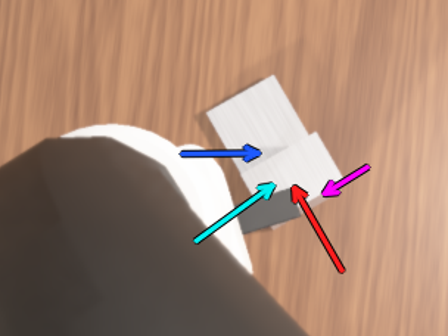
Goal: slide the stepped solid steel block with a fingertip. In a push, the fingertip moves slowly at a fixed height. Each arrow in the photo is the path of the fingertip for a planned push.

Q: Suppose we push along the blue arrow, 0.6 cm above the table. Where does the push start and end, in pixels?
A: From [182, 154] to [257, 153]

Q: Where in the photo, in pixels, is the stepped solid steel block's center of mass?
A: [285, 170]

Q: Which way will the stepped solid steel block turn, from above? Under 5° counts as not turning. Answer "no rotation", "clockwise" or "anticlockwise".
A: clockwise
